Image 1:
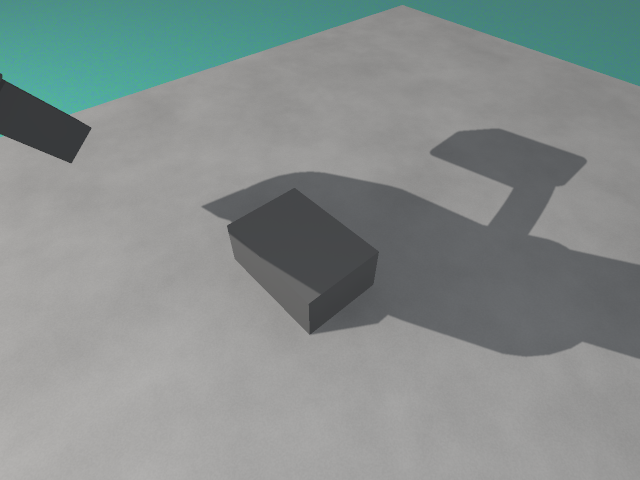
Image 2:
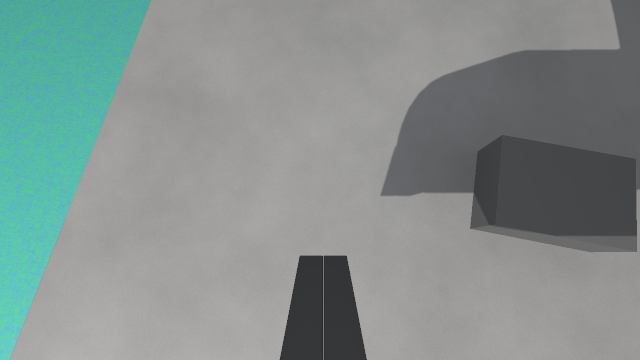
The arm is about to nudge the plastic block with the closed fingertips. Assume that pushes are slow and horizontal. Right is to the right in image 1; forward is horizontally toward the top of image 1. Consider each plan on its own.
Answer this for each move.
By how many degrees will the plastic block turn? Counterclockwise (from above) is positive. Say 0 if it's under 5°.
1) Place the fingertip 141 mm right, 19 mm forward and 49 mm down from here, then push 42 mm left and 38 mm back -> 53
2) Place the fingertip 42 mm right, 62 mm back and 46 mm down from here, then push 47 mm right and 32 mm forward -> -20
